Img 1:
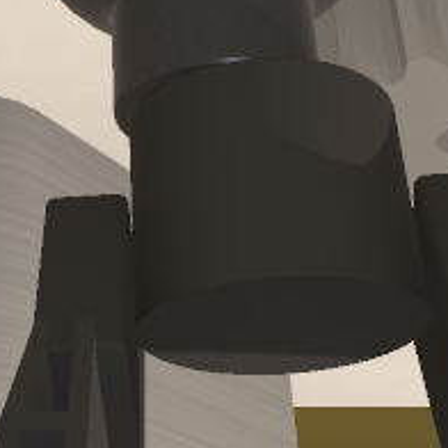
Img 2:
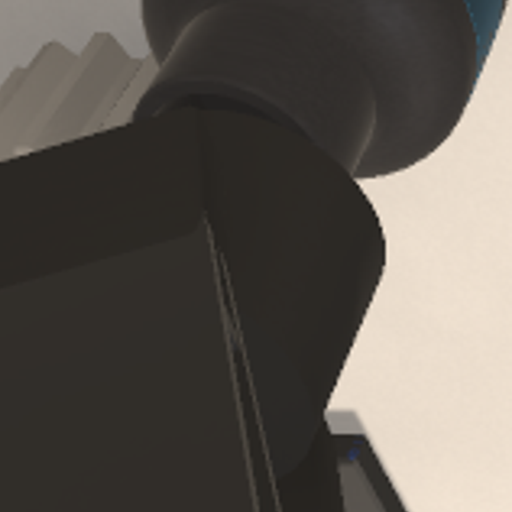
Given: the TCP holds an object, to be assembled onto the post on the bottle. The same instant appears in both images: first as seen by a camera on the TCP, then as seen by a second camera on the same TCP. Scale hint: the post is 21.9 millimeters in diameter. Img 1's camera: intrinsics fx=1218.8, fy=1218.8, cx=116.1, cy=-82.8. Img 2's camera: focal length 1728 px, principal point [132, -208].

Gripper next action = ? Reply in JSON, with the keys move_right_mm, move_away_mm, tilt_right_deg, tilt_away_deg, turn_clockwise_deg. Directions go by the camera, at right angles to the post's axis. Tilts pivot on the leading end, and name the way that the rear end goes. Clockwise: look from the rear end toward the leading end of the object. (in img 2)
{"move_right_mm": -4.4, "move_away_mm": -1.6, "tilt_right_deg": 0, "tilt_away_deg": 0, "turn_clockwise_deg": 0}
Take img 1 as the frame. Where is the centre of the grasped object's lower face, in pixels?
[260, 123]
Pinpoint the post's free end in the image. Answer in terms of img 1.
[219, 114]
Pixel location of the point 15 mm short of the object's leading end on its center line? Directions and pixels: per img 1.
[275, 268]
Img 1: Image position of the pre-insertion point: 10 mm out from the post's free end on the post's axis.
[226, 205]
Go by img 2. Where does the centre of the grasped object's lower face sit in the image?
[255, 216]
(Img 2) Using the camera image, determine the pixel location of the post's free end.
[230, 166]
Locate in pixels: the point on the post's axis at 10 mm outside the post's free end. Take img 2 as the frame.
[191, 236]
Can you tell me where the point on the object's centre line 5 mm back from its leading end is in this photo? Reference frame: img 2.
[236, 252]
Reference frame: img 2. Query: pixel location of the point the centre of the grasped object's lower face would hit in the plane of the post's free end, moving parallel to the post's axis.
[264, 198]
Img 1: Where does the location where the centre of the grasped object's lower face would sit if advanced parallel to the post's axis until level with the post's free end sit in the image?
[258, 101]
